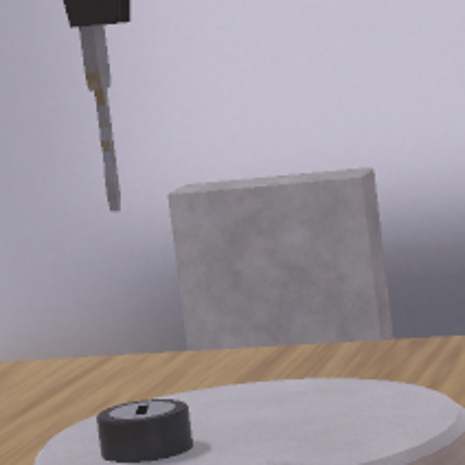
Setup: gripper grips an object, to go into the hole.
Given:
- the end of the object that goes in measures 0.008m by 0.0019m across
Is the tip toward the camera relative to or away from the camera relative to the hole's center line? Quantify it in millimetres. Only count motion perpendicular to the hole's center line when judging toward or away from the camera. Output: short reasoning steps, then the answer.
Tip at [115, 210], hole at [142, 410]
Gap along the axis ≈ 42.4 mm
Pushed straight in, it lands at [141, 410]
Its miss has a component of 0.1 px toward the camera
Scale that way ≈ 1.05 px/mm
Offset = 0.1 / 1.05 = 0.1 mm
Answer: toward, 0.1 mm

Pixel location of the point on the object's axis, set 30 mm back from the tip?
[97, 67]

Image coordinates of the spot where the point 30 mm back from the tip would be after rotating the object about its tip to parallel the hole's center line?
[97, 67]
